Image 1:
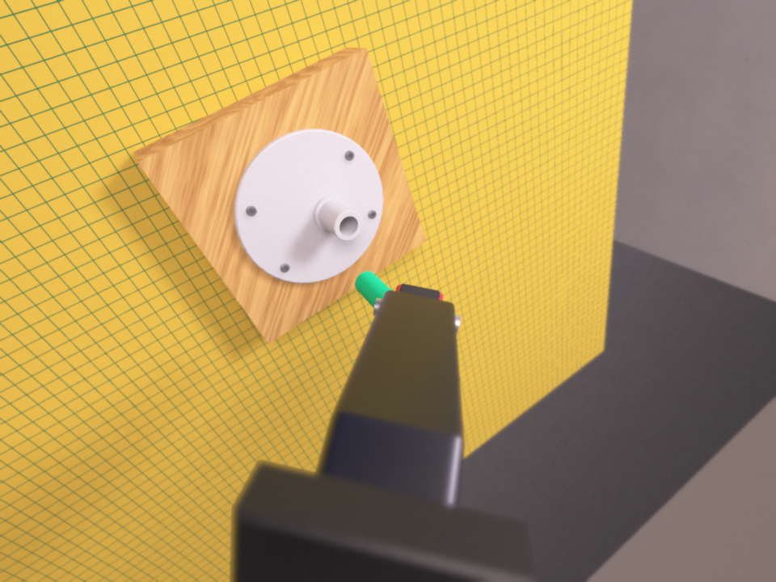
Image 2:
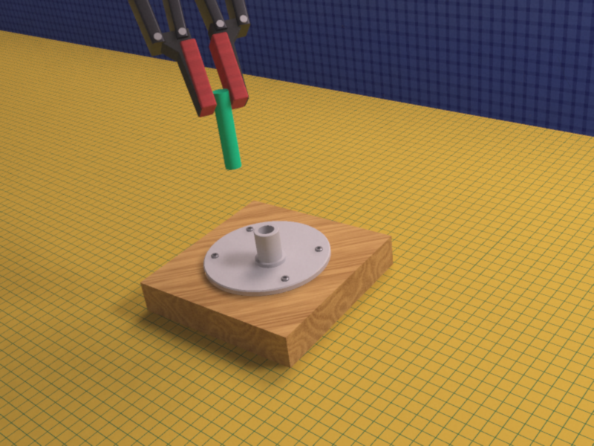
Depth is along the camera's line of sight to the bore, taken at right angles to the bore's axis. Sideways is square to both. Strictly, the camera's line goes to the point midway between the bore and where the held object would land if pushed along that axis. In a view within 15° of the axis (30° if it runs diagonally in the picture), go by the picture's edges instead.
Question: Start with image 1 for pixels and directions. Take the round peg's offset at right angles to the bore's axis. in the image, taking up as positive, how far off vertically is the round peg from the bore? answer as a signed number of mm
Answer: -15.9 mm
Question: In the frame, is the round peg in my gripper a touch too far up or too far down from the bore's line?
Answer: down
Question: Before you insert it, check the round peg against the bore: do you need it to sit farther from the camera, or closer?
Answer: Farther
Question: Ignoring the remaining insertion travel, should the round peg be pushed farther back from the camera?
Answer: Yes.
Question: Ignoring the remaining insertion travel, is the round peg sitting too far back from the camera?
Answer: No.
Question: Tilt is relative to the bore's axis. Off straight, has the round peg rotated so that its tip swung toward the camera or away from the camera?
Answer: Away from the camera
